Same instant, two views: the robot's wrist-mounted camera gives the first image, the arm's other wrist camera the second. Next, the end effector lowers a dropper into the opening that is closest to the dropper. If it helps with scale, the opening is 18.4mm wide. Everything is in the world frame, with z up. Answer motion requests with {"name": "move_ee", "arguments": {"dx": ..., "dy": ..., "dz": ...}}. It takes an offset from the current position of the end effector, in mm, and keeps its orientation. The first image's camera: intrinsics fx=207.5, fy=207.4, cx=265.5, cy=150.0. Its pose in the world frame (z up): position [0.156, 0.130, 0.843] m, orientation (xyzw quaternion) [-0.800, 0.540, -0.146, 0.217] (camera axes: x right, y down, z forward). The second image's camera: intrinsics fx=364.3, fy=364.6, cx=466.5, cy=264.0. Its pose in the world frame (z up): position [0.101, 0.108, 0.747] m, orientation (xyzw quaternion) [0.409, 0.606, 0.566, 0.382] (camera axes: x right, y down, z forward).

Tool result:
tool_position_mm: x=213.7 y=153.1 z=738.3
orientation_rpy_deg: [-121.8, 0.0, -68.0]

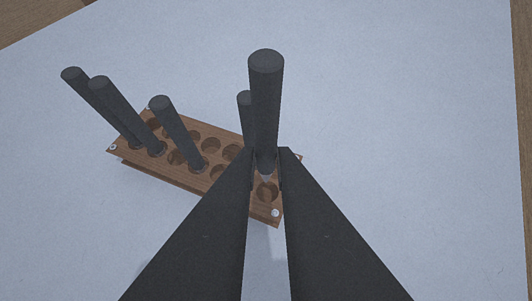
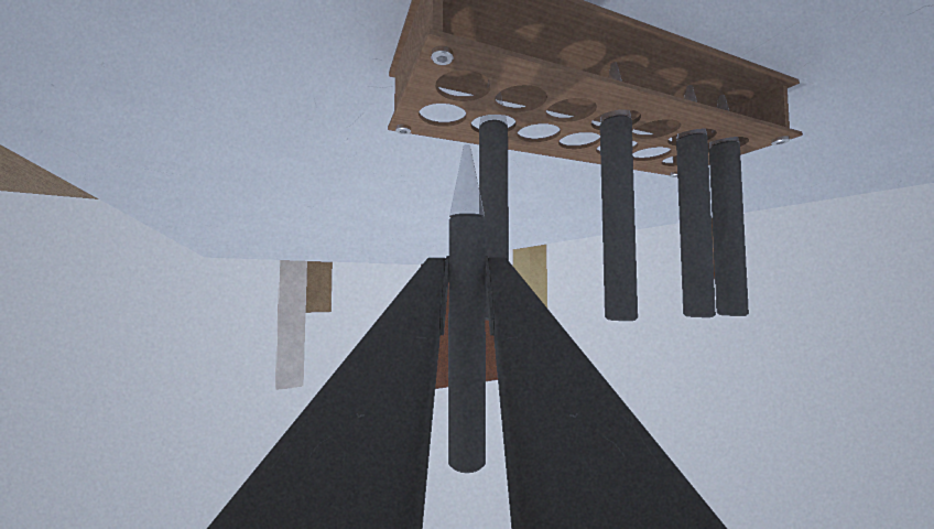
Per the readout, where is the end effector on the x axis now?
213.7 mm

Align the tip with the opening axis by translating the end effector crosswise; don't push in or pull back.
{"name": "move_ee", "arguments": {"dx": -0.7, "dy": -1.6, "dz": 0.0}}

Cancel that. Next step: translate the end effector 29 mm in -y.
{"name": "move_ee", "arguments": {"dx": 0.0, "dy": -29.0, "dz": 0.0}}

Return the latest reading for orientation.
[-121.8, 0.0, -68.0]
